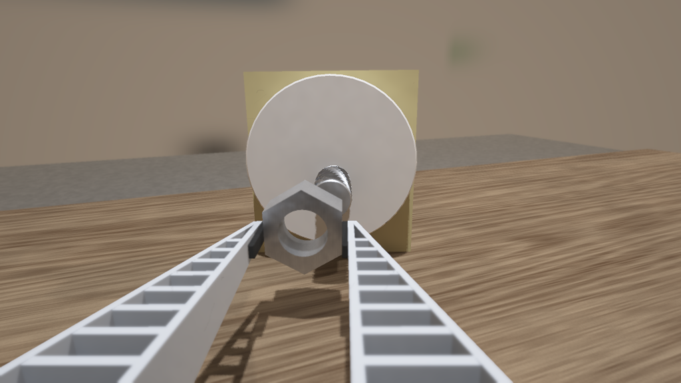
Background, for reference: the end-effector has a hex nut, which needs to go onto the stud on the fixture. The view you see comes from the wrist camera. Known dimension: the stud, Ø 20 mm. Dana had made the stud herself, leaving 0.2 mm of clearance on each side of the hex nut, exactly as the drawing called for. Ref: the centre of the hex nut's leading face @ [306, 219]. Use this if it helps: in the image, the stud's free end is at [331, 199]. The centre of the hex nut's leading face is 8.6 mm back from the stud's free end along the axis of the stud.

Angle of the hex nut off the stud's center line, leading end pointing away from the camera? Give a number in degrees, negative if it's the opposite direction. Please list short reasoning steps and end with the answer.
Leading end at [306, 219]
10 mm back along its center line: [304, 227]
If it were straight, that would be at [304, 227]
The difference has a component of 0.1 px towards the camera
At about 2.19 px/mm, that's 0.1 / 2.19 = 0.0 mm
Its back end leans asin(0.0 / 10) = 0° that way
Answer: 0
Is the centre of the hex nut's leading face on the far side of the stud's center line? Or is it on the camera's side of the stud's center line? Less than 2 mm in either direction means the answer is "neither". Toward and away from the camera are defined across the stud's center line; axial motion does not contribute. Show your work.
Leading end at [306, 219], stud at [331, 199]
Gap along the axis ≈ 8.6 mm
Pushed straight on, it lands at [308, 213]
Its miss has a component of 17.5 px away from the camera
Scale that way ≈ 2.01 px/mm
Offset = 17.5 / 2.01 = 8.7 mm
Answer: far side
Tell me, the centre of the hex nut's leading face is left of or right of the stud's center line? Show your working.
Leading end at [306, 219], stud at [331, 199]
Gap along the axis ≈ 8.6 mm
Pushed straight on, it lands at [308, 213]
Its miss has a component of 19.2 px left
Scale that way ≈ 2.12 px/mm
Offset = 19.2 / 2.12 = 9.1 mm
Answer: left
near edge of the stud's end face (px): [335, 181]
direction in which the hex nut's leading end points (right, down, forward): [0.01, -0.27, 0.96]
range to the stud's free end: 17.4 cm
